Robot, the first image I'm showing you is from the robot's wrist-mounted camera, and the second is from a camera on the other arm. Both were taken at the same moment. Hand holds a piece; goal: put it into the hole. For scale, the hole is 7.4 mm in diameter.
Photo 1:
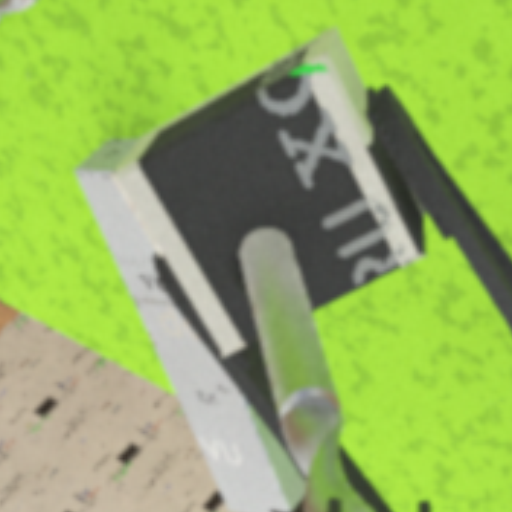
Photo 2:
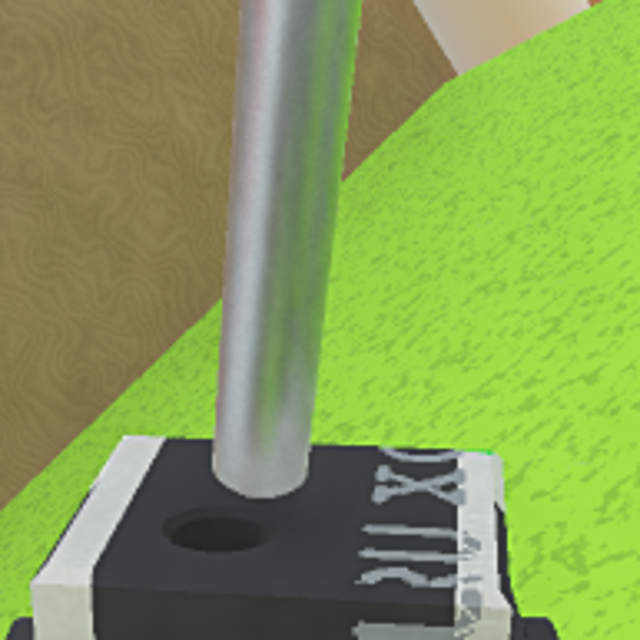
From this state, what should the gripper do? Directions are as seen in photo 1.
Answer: Tilt the piece's tail end 15° left and 5° toward the camera, pivoting on its leading end. Shift the piece 3.7 mm away from the camera. Then push it straight in.

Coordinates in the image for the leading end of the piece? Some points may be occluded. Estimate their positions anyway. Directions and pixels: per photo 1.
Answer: [265, 250]

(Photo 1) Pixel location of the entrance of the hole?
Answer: [260, 268]

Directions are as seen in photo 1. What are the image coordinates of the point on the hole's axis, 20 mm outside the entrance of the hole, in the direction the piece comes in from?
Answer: [245, 317]

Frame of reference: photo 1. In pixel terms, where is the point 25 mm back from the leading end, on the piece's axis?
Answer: [291, 344]

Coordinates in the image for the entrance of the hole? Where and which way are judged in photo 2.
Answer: [220, 528]

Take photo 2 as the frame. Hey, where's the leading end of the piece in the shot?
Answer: [259, 475]

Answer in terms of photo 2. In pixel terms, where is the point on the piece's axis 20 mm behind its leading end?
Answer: [281, 225]

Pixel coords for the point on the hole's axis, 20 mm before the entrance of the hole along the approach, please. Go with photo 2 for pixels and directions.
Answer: [215, 255]

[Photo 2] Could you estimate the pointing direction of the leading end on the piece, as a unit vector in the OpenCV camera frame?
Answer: [-0.08, 0.72, 0.69]

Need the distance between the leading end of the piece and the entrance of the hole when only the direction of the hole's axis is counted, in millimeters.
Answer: 3.3 mm

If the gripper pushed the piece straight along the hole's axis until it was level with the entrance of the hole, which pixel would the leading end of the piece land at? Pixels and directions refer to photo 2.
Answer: [259, 516]

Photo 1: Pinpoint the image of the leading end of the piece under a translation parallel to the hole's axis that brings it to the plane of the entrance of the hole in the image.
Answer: [267, 243]
